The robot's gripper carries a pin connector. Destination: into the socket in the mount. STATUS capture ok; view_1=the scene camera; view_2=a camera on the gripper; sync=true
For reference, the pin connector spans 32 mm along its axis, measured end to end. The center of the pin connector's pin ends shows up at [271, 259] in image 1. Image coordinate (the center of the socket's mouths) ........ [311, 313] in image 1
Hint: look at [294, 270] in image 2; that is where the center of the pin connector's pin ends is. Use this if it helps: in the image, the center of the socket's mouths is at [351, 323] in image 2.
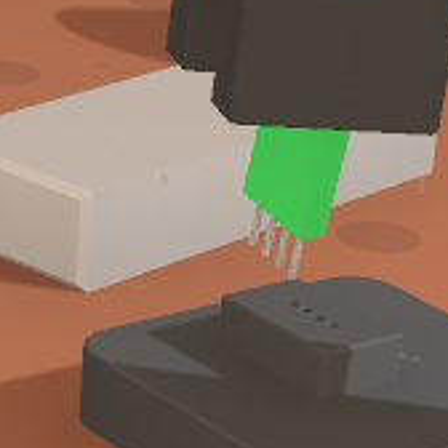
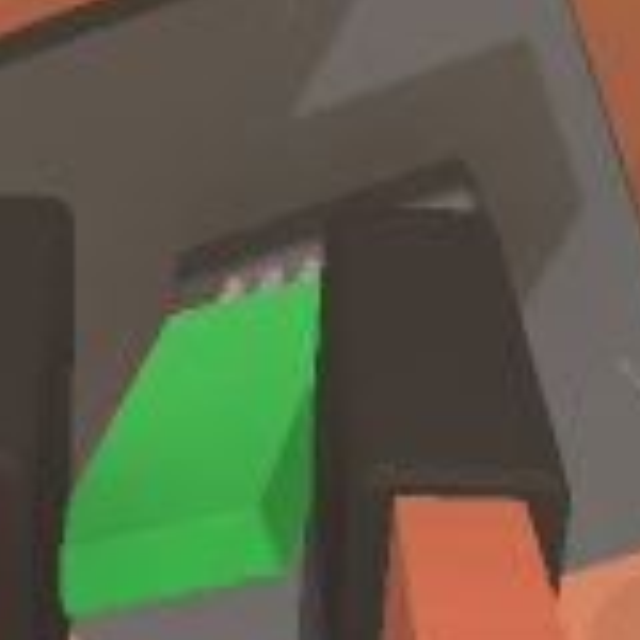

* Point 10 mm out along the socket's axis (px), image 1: [319, 235]
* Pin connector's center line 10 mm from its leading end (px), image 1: [289, 186]
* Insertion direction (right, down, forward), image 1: [-0.09, 0.87, 0.49]
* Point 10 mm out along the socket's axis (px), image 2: [355, 390]
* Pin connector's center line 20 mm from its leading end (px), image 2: [217, 438]
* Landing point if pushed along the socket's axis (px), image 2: [293, 219]
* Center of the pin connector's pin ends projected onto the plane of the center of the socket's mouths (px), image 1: [265, 328]
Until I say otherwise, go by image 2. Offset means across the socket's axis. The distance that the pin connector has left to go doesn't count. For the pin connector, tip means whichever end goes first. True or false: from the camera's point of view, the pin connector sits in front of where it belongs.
True
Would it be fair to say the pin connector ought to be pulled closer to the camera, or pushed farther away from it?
pushed
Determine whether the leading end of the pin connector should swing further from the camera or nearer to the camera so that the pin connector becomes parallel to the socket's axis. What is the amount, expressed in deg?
3° further
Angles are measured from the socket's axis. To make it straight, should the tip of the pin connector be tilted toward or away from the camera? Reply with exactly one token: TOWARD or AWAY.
AWAY
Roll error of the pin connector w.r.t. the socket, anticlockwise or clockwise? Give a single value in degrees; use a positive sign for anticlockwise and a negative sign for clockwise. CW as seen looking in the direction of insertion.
0
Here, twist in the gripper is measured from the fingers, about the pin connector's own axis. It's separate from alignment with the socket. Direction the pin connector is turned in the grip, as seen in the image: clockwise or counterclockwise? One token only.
counterclockwise
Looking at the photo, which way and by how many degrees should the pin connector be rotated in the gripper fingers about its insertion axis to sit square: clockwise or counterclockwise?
clockwise, 24°
